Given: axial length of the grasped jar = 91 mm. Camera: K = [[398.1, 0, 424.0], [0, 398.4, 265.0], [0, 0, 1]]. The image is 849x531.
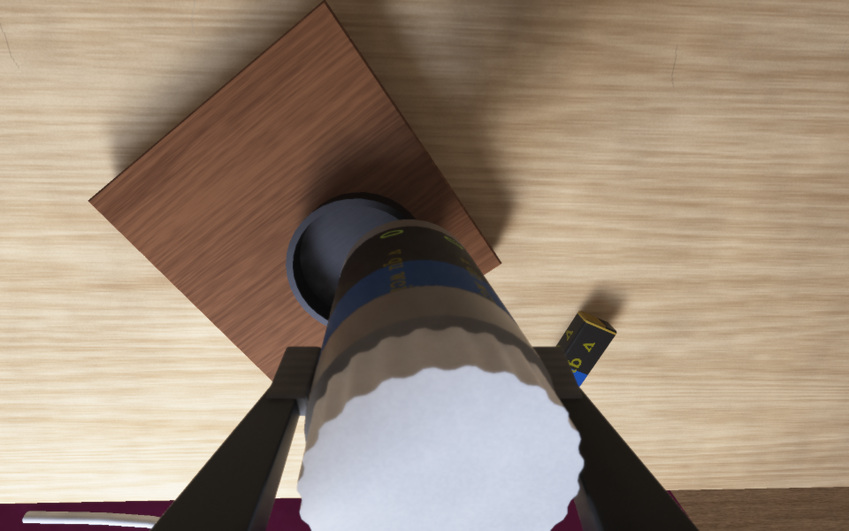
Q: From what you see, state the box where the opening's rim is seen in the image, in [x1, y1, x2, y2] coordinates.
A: [292, 205, 424, 328]
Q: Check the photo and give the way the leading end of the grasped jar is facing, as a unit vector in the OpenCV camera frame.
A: [-0.11, -0.34, 0.93]
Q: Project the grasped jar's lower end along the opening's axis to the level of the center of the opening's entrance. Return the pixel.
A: (407, 269)
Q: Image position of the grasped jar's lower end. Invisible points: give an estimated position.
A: (408, 283)
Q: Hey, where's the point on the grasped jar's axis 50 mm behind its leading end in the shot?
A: (421, 355)
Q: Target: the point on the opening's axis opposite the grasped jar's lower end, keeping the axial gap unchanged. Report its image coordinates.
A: (354, 285)
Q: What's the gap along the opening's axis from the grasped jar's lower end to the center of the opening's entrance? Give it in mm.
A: 15.4 mm
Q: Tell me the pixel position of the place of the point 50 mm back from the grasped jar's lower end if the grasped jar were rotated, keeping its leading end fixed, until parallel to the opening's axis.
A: (408, 356)
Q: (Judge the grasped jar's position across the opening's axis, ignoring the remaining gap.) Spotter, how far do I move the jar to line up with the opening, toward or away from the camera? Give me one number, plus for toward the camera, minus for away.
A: -3.9 mm
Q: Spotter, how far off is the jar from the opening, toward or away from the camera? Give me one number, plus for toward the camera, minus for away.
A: +3.9 mm
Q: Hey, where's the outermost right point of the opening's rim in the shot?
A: (423, 280)
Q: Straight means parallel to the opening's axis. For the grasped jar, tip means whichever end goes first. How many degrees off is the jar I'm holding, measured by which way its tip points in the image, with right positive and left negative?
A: -3.7°
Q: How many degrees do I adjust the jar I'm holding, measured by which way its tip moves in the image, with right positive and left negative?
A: 3.7°
